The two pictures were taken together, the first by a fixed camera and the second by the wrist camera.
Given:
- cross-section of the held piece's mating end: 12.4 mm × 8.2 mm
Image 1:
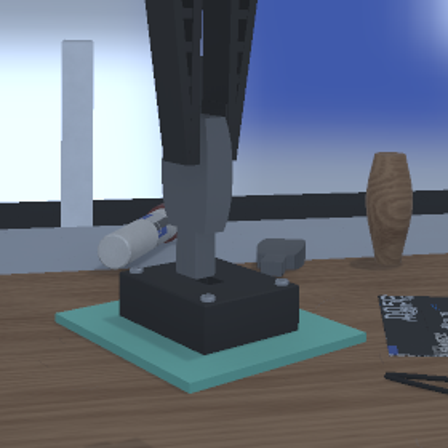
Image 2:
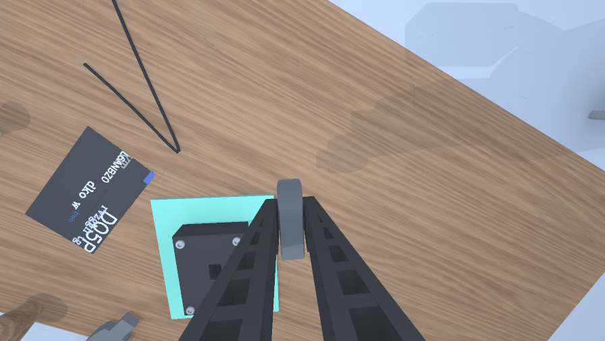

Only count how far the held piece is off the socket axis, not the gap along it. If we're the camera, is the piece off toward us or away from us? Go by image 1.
toward us
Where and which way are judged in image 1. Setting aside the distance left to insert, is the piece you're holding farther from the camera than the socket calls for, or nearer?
Nearer
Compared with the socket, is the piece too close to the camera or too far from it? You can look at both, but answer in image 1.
Too close
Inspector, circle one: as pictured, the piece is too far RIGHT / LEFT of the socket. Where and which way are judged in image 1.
Left
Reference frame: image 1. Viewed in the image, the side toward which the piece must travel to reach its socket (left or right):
Right
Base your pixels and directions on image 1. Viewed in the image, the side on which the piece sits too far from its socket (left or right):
Left
